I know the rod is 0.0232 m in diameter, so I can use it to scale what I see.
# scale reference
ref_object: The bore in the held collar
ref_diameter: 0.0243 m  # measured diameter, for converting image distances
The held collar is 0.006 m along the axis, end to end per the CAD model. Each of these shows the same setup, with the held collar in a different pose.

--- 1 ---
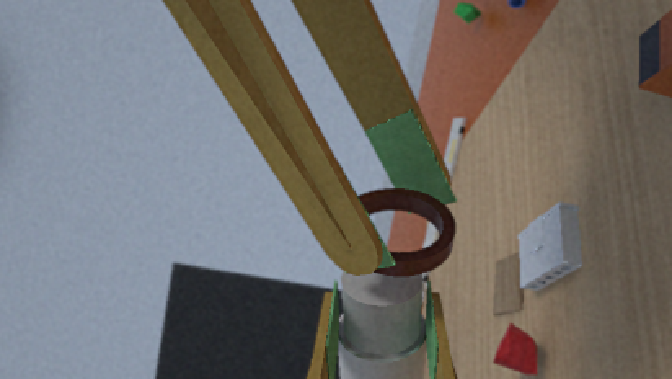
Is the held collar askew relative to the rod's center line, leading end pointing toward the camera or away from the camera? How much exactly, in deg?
5.3 deg away
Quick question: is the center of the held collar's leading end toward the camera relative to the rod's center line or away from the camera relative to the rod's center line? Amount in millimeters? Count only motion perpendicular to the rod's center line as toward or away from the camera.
6 mm away
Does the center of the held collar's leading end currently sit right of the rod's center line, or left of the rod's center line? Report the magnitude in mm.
4 mm right
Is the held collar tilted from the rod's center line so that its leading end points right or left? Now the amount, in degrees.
2.6 deg left
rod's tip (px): (382, 277)
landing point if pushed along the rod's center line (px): (396, 264)

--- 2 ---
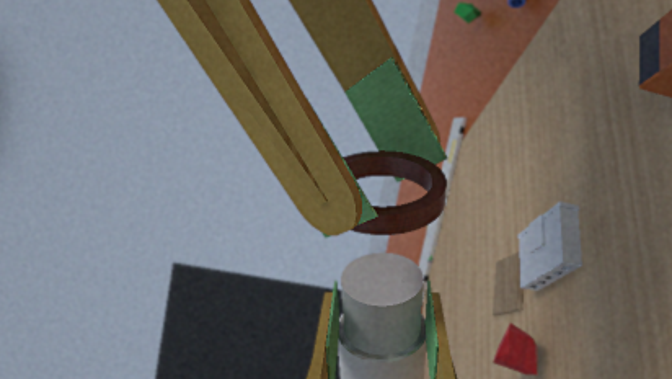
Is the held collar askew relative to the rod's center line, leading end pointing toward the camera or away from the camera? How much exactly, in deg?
0.1 deg away
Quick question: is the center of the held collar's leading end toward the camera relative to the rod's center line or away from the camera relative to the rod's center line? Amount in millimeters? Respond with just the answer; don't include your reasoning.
0 mm
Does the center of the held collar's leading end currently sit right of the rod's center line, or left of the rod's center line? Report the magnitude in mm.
0 mm
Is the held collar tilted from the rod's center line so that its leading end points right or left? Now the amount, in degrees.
0.3 deg left
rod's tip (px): (382, 277)
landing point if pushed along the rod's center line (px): (382, 277)

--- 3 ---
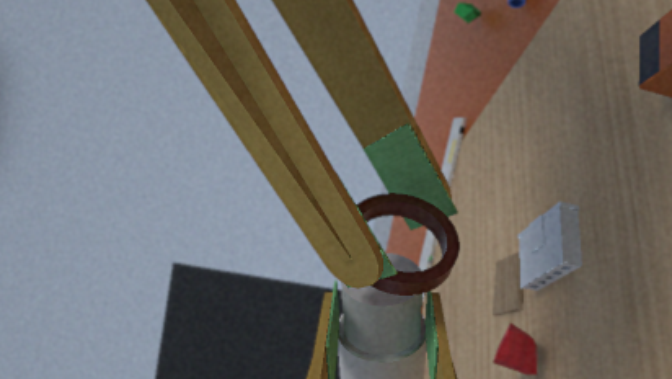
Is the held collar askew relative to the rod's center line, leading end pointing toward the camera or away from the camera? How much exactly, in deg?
13.3 deg away
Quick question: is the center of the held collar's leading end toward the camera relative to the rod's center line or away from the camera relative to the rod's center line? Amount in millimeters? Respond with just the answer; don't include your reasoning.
3 mm away
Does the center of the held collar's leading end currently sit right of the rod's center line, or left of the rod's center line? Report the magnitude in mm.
4 mm right
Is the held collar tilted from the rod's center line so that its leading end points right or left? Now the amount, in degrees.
9.9 deg left
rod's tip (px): (382, 277)
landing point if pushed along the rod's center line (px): (397, 272)
